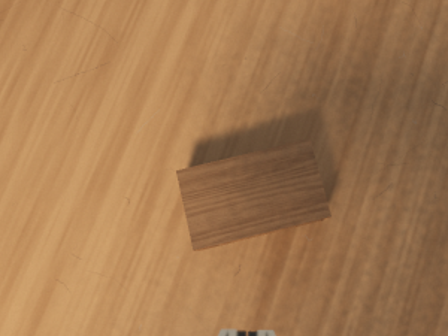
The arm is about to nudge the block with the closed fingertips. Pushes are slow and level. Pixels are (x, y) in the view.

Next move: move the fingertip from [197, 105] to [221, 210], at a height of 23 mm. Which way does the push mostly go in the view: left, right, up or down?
down

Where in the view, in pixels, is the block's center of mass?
[252, 196]

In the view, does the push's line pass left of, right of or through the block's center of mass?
Left of it

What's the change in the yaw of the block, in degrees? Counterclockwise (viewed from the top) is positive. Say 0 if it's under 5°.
50
